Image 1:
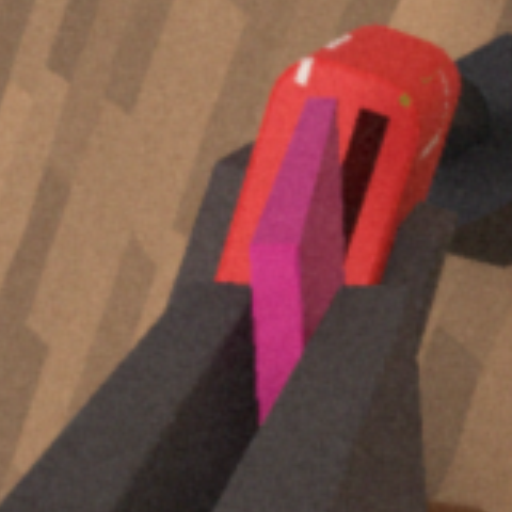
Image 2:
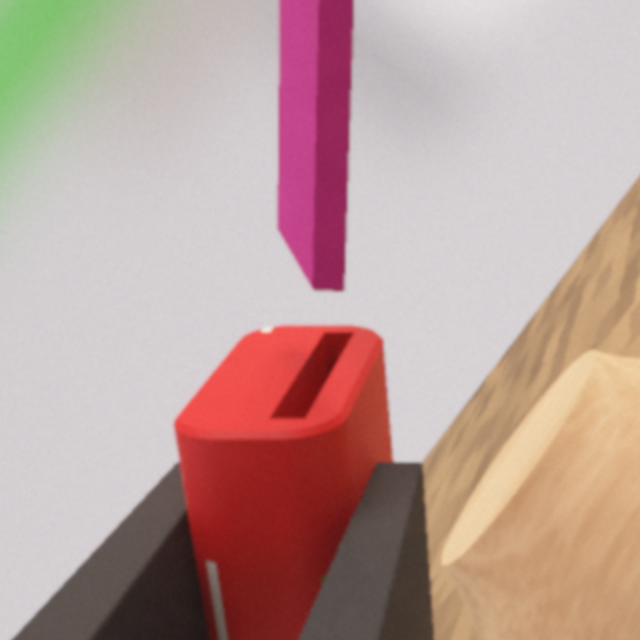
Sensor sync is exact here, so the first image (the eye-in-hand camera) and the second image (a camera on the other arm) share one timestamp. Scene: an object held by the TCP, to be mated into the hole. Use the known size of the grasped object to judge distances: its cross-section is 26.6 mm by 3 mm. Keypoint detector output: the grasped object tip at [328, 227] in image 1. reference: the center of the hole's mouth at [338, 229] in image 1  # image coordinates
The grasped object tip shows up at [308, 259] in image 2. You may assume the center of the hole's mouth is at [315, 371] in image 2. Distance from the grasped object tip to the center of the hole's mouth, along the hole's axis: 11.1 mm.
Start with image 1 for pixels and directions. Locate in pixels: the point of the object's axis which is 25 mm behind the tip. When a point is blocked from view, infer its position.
[319, 272]
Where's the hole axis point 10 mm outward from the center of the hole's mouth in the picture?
[323, 246]
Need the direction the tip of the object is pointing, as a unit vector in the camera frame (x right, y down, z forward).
[-0.14, -0.29, 0.95]
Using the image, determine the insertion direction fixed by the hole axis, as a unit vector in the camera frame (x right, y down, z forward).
[-0.02, -0.30, 0.95]
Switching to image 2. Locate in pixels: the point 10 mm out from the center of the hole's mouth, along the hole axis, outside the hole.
[304, 275]
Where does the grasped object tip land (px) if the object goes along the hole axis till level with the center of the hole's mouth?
[319, 364]
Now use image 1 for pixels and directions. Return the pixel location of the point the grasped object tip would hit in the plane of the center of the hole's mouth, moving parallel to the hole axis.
[344, 209]
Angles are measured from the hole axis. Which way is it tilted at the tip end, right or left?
left
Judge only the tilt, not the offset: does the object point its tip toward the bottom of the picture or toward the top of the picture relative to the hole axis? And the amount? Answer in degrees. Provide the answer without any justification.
1 degree down
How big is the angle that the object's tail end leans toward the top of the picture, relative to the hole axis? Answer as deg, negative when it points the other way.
1
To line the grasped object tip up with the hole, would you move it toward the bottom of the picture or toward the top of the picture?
down
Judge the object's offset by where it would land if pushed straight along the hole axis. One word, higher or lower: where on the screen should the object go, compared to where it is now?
lower
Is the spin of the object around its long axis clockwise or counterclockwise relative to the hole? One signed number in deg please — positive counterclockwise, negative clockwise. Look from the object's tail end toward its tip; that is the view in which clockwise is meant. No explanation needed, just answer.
19
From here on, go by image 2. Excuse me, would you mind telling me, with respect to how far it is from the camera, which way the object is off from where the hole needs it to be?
Too far from the camera
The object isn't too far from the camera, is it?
Yes, it is.
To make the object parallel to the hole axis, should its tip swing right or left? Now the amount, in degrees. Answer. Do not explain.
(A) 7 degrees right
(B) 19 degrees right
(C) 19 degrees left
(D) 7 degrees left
A
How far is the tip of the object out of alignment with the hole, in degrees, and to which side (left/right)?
7 degrees, left
